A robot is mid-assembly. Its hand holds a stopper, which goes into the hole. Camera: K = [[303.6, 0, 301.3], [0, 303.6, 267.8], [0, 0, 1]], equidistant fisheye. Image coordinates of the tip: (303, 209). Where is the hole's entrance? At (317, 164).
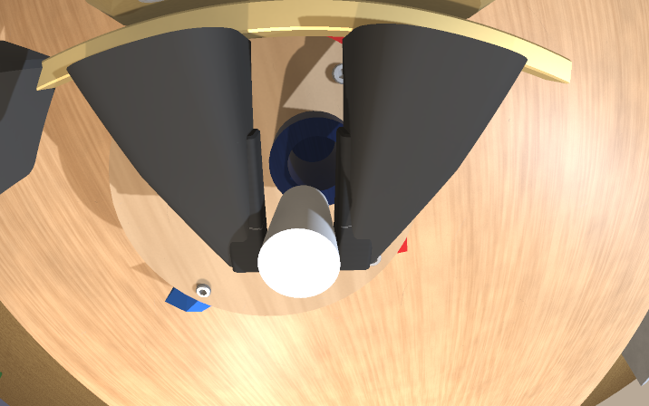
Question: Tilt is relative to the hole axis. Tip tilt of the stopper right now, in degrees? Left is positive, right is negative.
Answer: -2.5°
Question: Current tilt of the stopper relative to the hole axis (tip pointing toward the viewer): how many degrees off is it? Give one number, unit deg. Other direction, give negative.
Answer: -3.7
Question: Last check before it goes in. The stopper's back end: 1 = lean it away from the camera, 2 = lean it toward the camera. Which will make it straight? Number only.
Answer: 1
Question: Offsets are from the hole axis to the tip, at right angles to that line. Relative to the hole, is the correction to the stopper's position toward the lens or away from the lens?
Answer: Toward the lens
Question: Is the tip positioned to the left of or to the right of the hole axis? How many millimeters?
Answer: left, 5 mm
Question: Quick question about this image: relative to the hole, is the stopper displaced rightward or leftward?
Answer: It's displaced leftward.
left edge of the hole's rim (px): (288, 167)
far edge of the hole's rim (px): (319, 190)
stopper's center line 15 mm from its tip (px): (301, 235)
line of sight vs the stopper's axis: 22.8°
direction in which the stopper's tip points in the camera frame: [0.04, -0.56, 0.83]
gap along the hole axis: 5 mm
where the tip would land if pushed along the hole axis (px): (303, 201)
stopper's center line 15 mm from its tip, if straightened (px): (304, 238)
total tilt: 4.5°
